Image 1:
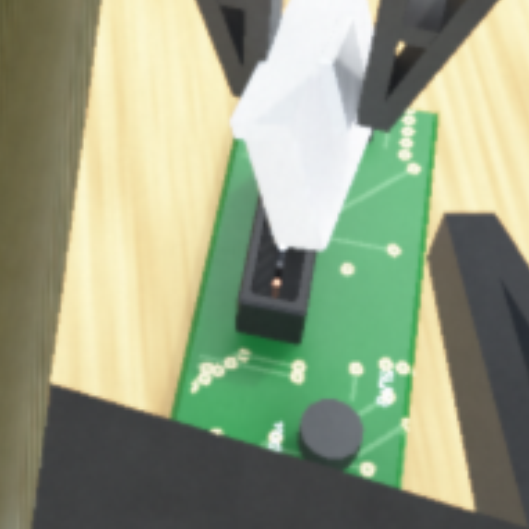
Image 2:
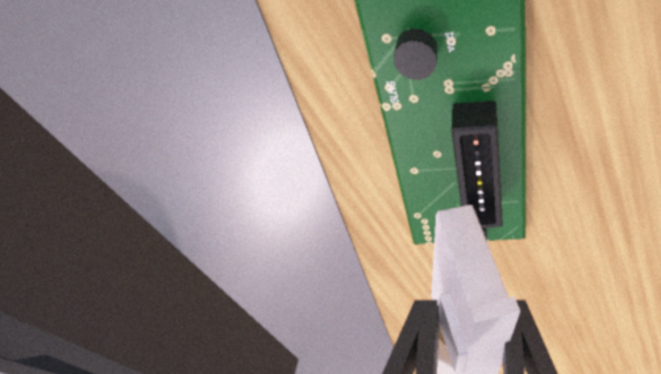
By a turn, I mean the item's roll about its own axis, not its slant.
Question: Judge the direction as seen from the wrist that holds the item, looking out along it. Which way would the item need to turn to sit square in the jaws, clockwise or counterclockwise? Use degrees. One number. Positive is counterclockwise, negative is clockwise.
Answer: 5
